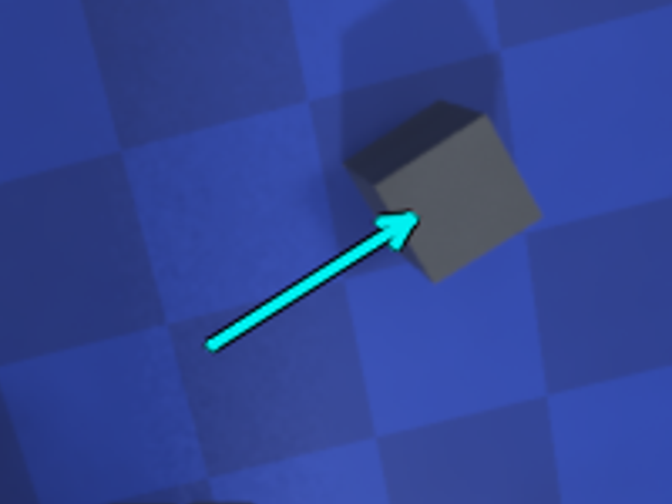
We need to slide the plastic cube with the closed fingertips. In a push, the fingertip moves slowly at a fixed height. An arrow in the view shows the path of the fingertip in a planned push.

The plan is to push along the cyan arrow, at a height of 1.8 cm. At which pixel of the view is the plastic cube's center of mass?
[437, 188]

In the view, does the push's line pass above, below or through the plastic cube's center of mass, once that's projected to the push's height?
Through it

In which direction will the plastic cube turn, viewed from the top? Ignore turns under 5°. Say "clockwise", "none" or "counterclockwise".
none
